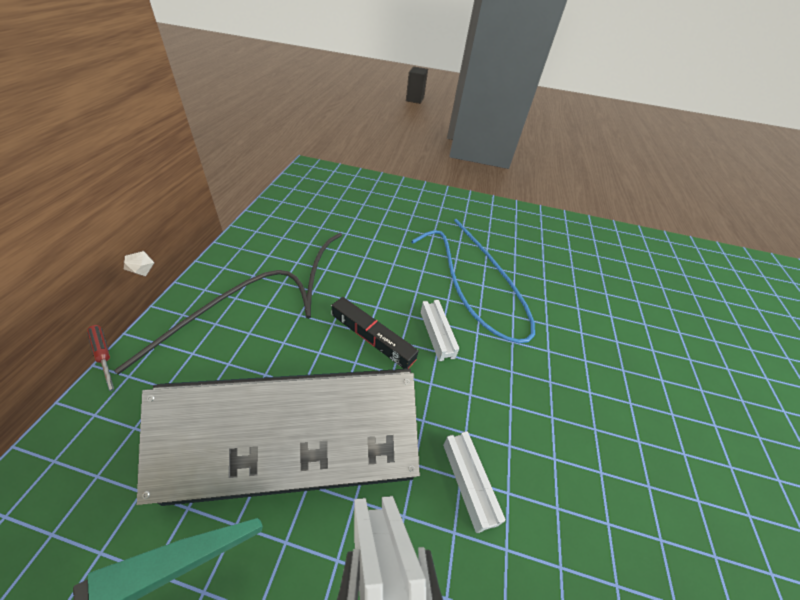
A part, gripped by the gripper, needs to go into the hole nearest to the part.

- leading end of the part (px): (373, 518)
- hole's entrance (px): (381, 449)
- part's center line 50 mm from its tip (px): (388, 582)
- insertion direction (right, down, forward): [-0.13, 0.16, 0.98]
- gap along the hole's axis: 82 mm
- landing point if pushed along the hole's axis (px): (363, 463)
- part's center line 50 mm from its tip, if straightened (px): (387, 586)
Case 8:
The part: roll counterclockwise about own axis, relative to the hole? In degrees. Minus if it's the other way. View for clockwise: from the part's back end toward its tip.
-2
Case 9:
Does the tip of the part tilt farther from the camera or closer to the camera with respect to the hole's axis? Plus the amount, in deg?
farther, 1°
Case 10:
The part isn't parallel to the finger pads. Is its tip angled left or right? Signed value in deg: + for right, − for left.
-8
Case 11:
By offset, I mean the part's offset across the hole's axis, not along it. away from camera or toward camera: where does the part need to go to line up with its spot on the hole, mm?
toward camera, 5 mm
